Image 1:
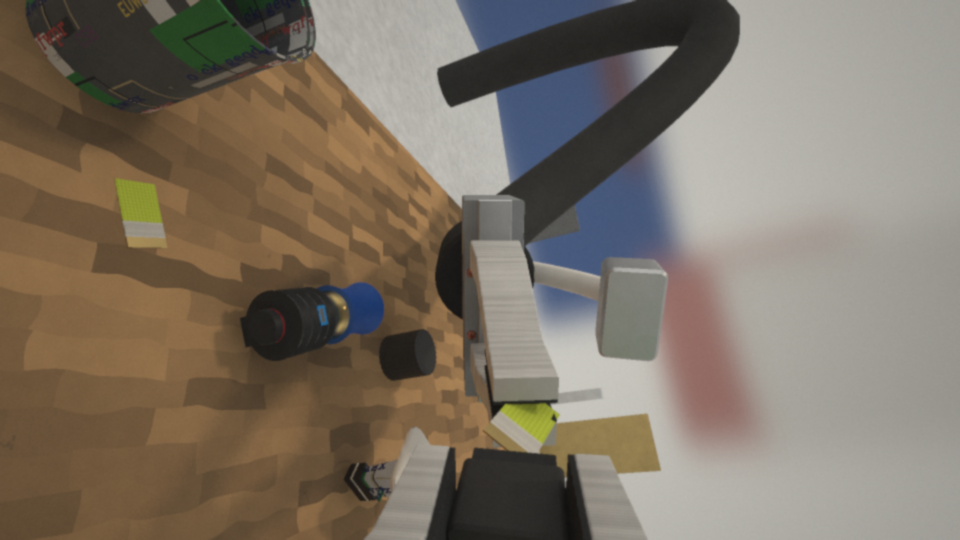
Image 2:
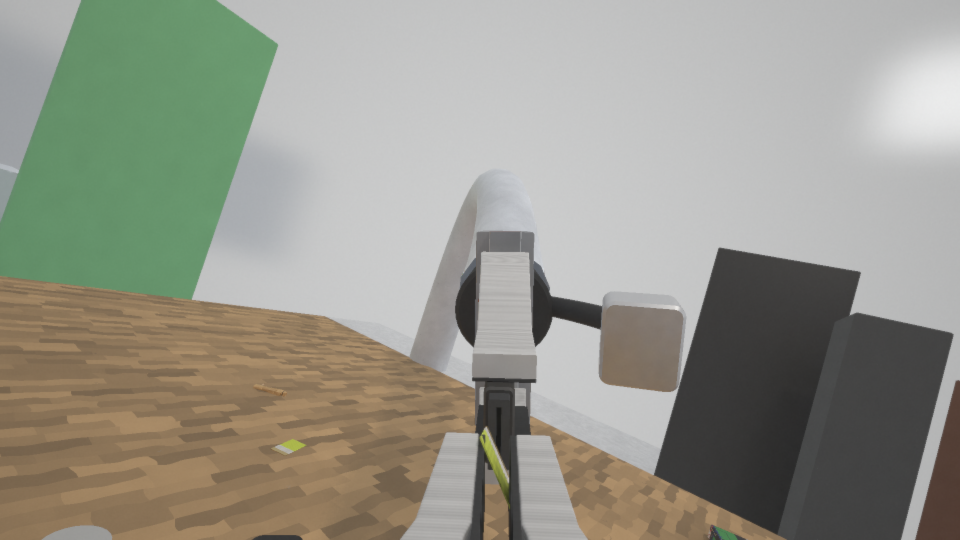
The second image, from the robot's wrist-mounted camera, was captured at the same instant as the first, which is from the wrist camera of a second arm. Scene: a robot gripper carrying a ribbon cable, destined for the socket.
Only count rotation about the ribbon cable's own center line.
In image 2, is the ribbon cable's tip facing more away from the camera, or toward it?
Away
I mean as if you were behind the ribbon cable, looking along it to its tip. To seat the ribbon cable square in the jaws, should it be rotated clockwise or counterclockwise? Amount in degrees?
Clockwise, 26°
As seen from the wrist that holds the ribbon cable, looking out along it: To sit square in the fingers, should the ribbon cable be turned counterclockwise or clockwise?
Clockwise
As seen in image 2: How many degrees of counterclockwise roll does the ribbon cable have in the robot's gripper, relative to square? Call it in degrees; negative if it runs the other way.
26
